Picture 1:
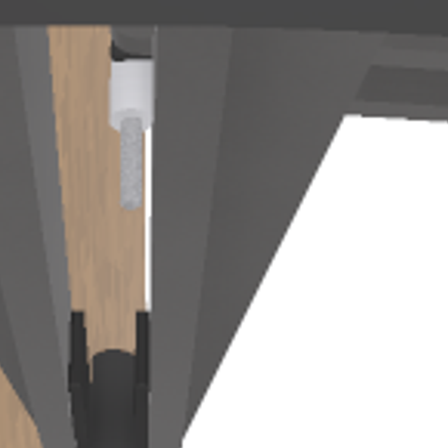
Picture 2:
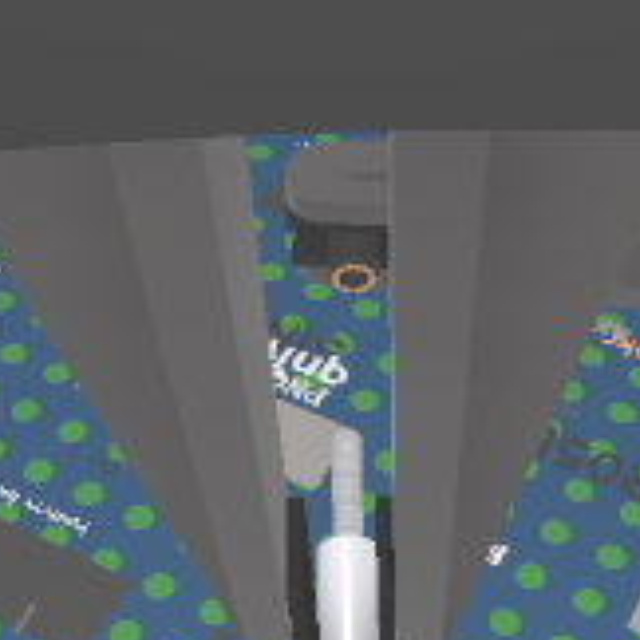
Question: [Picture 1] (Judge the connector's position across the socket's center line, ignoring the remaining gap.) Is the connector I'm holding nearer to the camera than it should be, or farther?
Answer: It's farther than it should be.

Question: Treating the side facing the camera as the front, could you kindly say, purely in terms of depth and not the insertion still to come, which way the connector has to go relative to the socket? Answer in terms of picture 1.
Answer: Toward the front

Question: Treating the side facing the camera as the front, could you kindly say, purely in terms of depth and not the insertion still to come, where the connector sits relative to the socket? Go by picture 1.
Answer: Behind it

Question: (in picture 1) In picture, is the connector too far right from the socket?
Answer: Yes

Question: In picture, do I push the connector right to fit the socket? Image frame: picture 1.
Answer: No

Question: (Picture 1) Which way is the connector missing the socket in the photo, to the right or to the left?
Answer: It's missing it to the right.
